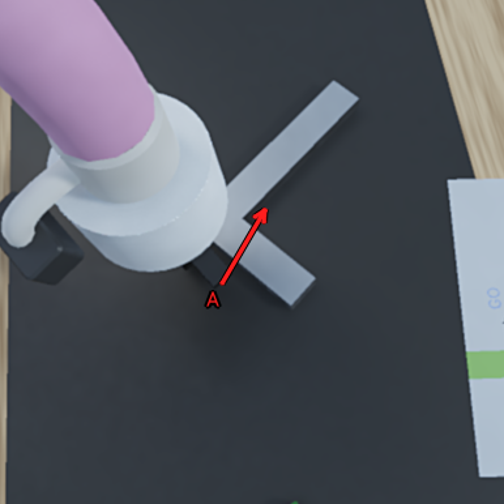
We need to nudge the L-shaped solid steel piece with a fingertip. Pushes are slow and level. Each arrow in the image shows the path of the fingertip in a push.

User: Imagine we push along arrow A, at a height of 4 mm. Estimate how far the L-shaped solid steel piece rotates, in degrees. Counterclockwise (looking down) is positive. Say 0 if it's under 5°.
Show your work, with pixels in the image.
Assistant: The push goes from [222, 283] to [264, 210].
In the image, it goes mostly up.
The center of mass is at [275, 191].
The push's line passes through the center of mass.
Pushing up, through the center of mass, slides it with almost no turn.
Answer: 0
